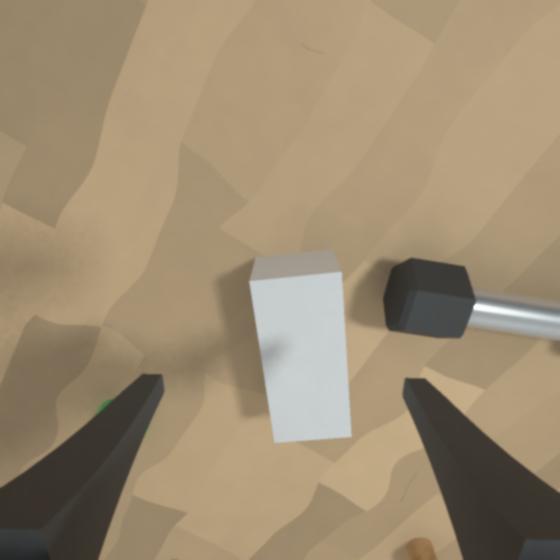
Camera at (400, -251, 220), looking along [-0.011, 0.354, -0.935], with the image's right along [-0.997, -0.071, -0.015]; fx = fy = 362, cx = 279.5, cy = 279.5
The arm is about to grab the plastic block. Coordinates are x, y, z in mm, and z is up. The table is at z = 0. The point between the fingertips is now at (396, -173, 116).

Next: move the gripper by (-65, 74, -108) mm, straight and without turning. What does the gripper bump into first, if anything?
The plastic block
